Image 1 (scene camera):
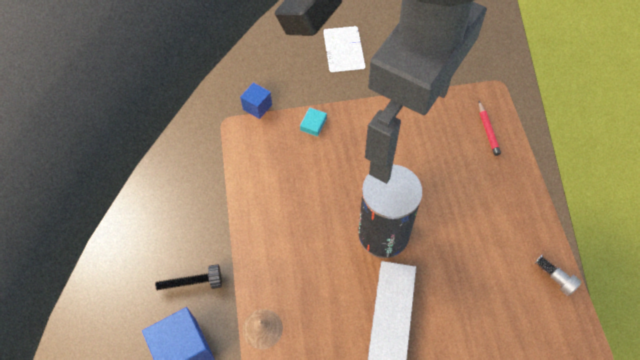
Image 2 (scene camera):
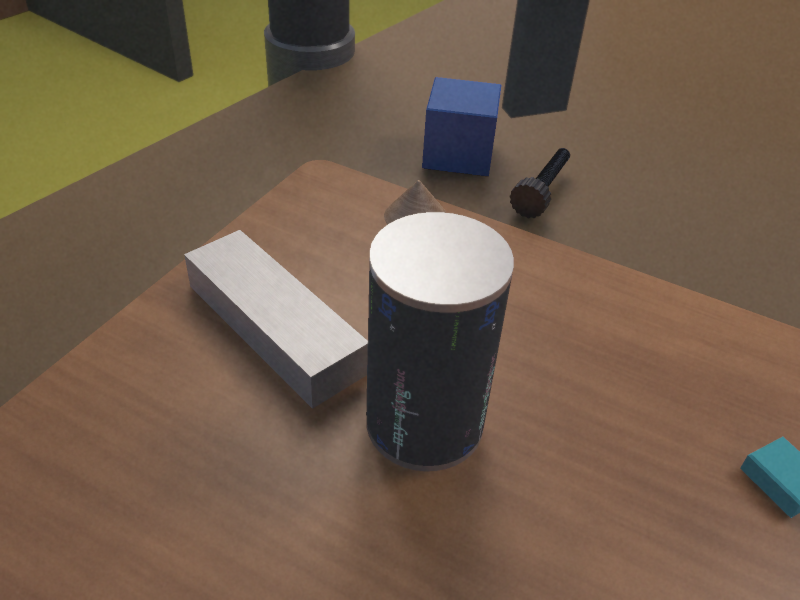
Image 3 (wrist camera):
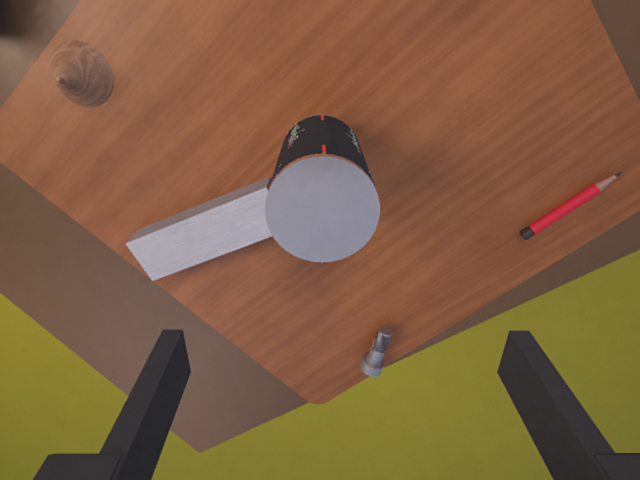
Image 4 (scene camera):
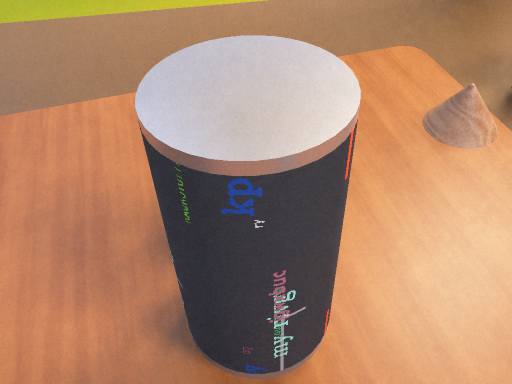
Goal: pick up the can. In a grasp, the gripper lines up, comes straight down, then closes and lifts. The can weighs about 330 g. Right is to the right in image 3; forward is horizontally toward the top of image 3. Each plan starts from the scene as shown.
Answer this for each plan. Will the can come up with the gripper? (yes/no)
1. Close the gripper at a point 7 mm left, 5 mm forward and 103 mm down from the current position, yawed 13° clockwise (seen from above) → no
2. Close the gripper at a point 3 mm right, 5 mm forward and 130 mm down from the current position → yes
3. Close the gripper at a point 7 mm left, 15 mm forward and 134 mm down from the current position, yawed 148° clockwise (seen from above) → yes
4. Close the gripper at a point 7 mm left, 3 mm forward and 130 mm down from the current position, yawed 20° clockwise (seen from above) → yes
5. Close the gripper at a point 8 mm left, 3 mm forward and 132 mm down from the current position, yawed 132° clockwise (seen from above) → yes
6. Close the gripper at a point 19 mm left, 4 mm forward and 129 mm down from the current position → yes
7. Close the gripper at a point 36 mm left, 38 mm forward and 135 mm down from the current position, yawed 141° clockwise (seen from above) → no
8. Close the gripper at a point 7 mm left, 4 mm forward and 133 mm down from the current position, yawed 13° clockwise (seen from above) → yes
